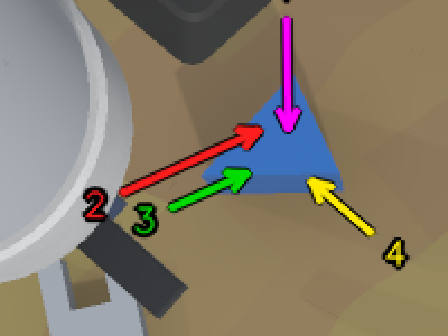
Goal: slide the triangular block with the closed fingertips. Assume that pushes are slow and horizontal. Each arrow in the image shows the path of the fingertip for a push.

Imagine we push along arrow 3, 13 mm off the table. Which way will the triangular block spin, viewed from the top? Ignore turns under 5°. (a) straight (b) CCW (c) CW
a
